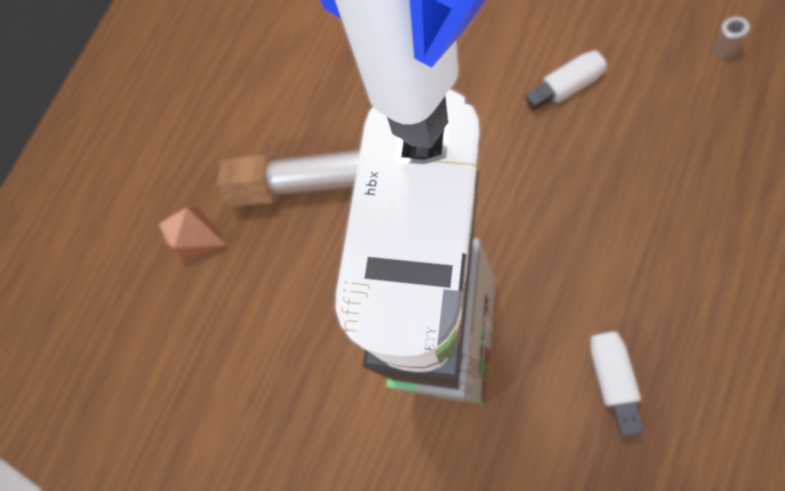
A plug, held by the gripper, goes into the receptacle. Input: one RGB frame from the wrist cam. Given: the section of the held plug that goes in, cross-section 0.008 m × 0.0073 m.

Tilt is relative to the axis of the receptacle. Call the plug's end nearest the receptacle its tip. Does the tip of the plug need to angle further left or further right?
Further left
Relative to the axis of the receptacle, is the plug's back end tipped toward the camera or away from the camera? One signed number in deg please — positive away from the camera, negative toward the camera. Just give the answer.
1
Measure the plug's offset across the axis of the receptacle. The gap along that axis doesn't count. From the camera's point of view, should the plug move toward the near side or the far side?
Toward the far side.
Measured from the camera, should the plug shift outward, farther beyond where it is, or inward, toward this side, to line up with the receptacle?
Outward
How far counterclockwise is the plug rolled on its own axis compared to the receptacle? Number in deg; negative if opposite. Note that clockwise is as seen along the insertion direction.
-28
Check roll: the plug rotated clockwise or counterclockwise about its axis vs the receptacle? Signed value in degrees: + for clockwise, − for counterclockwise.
28
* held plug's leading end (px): [422, 126]
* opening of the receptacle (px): [423, 139]
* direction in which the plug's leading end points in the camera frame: [0.16, 0.31, 0.94]
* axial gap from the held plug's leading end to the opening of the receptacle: 6.5 mm
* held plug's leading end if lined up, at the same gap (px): [420, 121]
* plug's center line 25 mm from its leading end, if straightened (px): [409, 26]
